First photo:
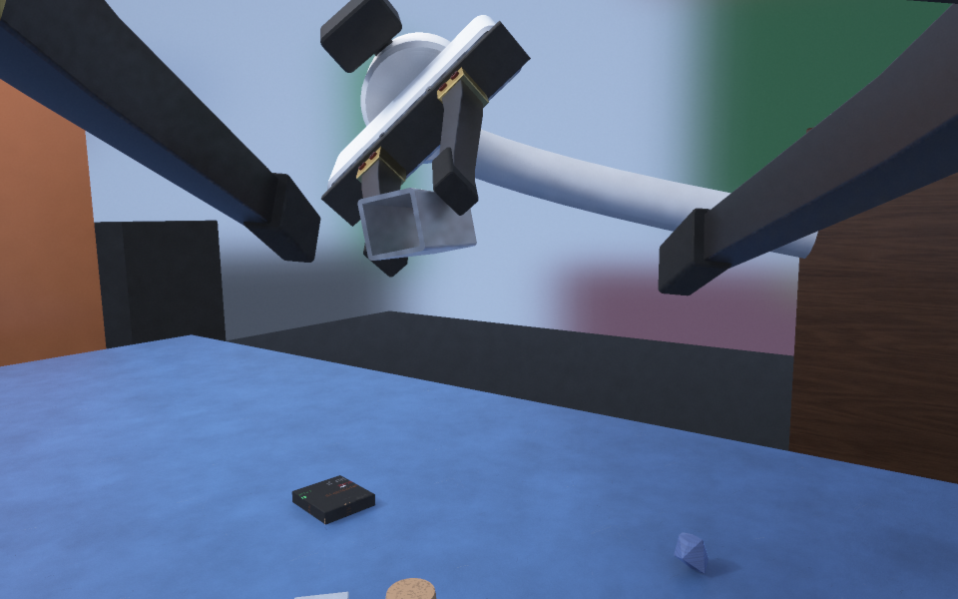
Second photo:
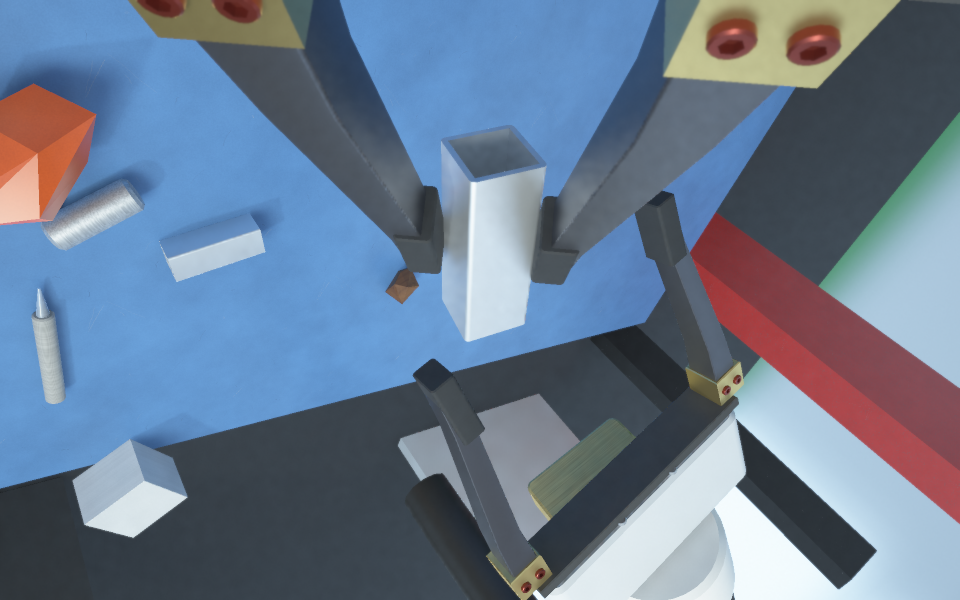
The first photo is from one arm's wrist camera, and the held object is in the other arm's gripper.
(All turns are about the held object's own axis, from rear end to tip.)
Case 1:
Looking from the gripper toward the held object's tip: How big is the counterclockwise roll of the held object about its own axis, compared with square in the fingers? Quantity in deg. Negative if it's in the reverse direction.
29
